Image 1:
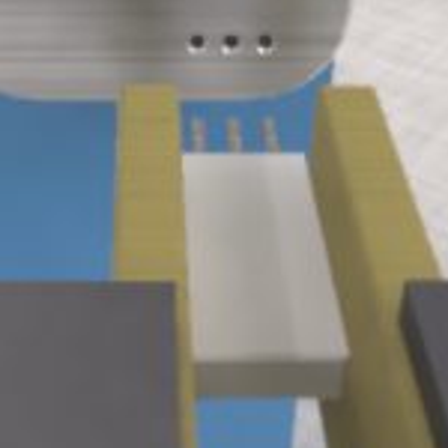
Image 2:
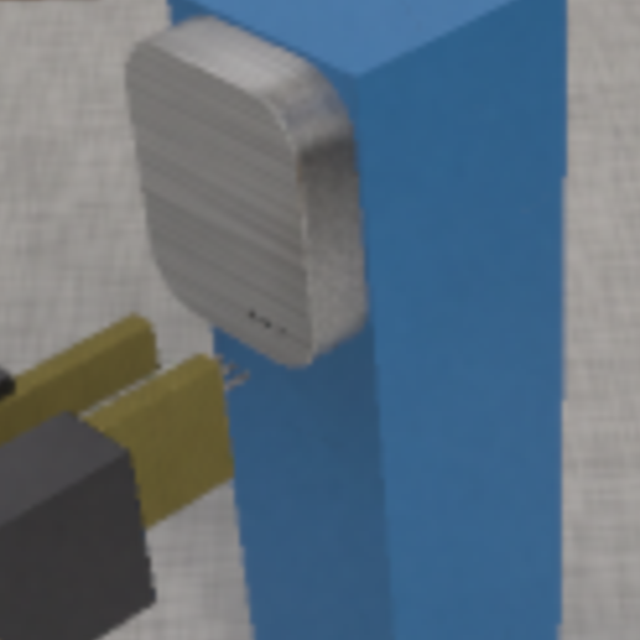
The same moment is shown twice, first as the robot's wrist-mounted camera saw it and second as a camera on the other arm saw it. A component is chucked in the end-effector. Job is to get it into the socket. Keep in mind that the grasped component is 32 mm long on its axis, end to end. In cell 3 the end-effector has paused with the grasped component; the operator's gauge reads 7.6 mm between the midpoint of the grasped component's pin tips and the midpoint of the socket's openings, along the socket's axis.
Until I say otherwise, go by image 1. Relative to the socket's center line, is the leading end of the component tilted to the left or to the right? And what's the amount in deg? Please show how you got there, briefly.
Leading end at [232, 123]
30 mm back along its center line: [262, 357]
If it were straight, that would be at [262, 357]
The difference has a component of 0.0 px to the left
At about 13.76 px/mm, that's 0.0 / 13.76 = 0.0 mm
Its tail end leans asin(0.0 / 30) = 0° that way
=> 0°

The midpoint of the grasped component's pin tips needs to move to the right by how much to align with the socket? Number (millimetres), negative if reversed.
1.0

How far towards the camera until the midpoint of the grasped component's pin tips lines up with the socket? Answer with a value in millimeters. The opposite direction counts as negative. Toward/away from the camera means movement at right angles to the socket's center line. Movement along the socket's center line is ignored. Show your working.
Image 1: leading end at [232, 123], socket at [231, 43]
Image 2: leading end at [234, 366], socket at [266, 323]
Let g be the gap along the axis, d the offset away from image 1's camera, and s the offset to the right in image 1
s ≈ -1.0 mm
In image 1 it looks 7.8 mm out along the axis: 0.5 g + 0.86 d + 0.01 s = 7.8
In image 2 it looks 8.2 mm out along the axis: 0.86 g + 0.27 d - 0.44 s = 8.2
Solving: g = 7.6 mm, d = 4.7 mm
=> 4.7
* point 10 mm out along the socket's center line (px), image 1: [239, 96]
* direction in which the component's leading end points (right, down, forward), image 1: [-0.01, -0.51, 0.86]
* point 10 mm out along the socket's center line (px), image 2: [221, 349]
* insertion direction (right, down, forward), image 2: [0.68, -0.52, 0.52]
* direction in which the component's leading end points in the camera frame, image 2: [0.68, -0.52, 0.52]
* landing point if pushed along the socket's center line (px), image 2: [267, 346]
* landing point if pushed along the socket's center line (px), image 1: [227, 82]
